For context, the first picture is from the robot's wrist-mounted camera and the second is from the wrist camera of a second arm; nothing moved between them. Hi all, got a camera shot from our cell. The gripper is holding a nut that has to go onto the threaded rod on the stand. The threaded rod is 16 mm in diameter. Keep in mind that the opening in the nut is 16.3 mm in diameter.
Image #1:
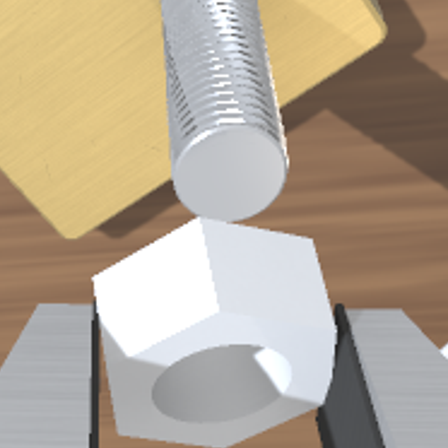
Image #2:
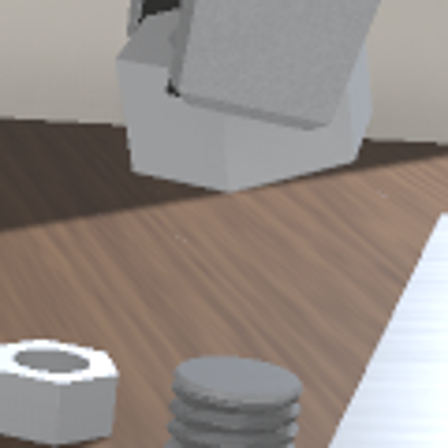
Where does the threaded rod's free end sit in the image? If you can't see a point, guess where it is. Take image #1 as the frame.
(230, 176)

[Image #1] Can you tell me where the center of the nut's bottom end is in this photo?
(202, 294)

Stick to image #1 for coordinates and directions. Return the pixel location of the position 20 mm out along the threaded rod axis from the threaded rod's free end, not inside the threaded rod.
(240, 261)

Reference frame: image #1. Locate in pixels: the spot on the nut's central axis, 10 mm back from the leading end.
(216, 360)

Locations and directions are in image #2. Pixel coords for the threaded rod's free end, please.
(238, 374)

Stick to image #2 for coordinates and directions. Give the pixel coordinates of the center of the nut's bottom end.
(254, 143)

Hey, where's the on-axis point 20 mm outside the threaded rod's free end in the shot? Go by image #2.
(258, 209)

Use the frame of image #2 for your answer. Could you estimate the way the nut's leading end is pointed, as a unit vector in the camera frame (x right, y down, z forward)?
[0.14, 0.86, 0.50]

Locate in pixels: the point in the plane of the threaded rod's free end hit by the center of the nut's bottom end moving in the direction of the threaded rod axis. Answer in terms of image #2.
(228, 361)

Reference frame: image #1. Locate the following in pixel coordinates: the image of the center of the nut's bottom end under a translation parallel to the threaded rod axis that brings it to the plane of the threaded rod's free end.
(192, 178)

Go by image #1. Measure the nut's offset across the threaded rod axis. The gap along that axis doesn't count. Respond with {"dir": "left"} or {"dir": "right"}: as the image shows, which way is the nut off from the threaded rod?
{"dir": "left"}

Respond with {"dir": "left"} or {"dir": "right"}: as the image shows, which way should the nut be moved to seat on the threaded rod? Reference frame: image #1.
{"dir": "right"}

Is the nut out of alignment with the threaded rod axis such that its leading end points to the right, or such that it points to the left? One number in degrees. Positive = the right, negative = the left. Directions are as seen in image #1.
-5

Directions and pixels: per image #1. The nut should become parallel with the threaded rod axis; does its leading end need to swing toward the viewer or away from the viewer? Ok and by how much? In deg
16° away

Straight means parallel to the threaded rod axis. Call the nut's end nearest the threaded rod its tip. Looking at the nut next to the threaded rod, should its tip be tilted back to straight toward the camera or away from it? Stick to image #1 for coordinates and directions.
Its tip should be tilted back away from the camera.
